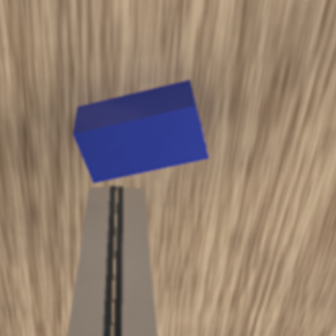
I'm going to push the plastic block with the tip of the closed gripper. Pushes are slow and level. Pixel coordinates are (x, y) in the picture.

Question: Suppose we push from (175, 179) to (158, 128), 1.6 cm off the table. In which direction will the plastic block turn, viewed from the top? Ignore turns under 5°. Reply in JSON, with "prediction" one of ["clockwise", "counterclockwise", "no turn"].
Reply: {"prediction": "counterclockwise"}
